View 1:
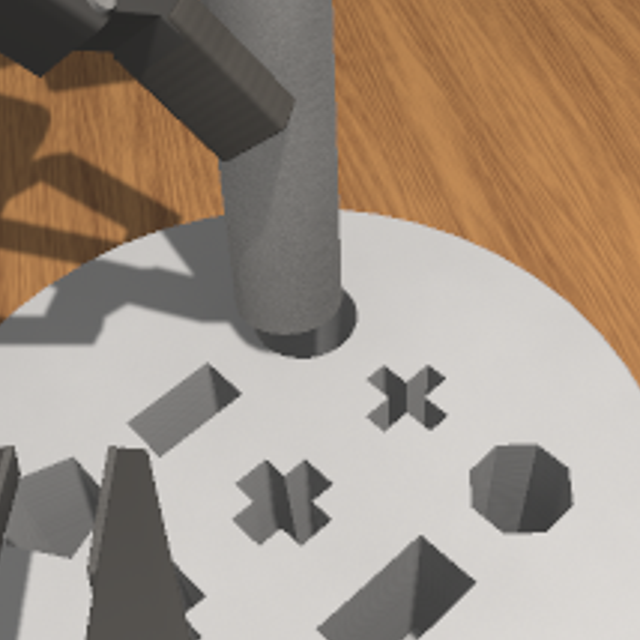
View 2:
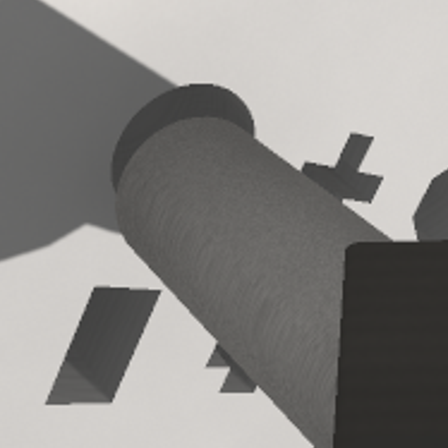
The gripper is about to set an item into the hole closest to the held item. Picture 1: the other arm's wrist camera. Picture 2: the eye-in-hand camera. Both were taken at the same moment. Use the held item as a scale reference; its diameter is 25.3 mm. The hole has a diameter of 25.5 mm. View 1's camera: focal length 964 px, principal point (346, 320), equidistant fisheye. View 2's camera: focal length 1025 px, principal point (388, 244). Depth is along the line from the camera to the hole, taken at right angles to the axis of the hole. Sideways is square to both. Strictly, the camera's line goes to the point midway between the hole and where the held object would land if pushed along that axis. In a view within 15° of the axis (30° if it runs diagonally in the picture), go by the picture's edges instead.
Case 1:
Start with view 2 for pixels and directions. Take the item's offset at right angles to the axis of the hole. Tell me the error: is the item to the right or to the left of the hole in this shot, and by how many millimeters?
To the left, 3.3 millimeters
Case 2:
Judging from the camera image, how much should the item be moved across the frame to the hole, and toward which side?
3.3 mm toward the right
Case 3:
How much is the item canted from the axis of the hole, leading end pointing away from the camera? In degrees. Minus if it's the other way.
7
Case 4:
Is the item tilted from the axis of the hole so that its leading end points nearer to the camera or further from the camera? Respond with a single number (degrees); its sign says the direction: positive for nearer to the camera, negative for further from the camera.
-7
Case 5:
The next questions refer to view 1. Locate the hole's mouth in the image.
(305, 317)
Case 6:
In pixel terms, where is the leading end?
(288, 297)
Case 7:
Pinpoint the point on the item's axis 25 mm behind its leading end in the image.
(281, 212)
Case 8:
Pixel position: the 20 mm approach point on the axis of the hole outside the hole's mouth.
(298, 261)
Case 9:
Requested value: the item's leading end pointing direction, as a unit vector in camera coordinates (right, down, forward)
[0.02, 0.73, 0.68]
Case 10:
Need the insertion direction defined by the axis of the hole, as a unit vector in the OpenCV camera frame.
[0.04, 0.63, 0.77]
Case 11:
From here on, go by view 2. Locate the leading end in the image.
(193, 193)
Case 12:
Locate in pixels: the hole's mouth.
(186, 155)
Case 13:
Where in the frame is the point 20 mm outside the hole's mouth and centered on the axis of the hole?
(248, 220)
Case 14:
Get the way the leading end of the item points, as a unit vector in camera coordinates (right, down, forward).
[-0.57, -0.43, 0.70]
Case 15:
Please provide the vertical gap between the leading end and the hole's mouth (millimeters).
8.0 mm
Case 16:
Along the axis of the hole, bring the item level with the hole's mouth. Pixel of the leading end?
(169, 168)
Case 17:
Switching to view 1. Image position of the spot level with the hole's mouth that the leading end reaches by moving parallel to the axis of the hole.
(291, 318)
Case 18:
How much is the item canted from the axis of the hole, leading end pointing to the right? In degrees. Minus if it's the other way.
-2
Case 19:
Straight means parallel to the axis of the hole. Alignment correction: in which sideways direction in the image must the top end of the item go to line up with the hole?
Left
